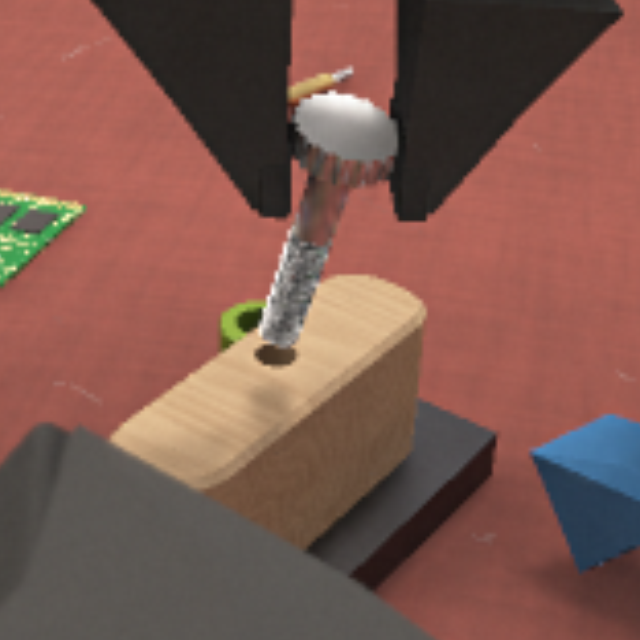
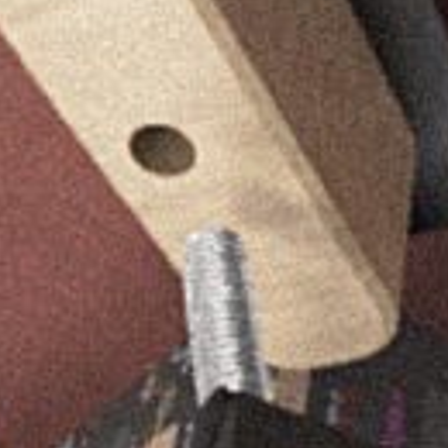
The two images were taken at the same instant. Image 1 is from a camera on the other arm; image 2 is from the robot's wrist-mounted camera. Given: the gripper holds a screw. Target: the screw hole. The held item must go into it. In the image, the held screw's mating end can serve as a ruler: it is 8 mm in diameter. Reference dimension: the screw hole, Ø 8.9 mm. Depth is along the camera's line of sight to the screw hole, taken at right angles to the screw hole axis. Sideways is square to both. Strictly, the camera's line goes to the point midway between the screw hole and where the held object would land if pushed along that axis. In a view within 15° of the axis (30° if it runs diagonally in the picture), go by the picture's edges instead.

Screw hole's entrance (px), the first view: [276, 354]
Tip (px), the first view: [279, 333]
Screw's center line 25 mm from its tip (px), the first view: [310, 240]
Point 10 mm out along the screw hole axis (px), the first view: [277, 313]
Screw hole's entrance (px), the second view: [162, 150]
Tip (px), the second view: [213, 250]
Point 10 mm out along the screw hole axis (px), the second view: [142, 208]
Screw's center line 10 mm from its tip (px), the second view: [221, 310]
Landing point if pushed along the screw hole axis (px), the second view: [231, 182]
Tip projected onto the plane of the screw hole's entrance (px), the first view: [277, 381]
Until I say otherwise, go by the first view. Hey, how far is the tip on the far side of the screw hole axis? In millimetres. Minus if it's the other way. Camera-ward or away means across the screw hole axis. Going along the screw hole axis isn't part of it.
-10
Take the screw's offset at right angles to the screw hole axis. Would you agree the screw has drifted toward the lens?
Yes
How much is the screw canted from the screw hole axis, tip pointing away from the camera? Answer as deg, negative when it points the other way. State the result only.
12
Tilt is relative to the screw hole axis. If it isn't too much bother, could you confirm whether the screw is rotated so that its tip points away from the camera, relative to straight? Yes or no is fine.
Yes
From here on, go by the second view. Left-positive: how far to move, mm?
9 mm
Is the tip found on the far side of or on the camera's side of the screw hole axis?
Far side
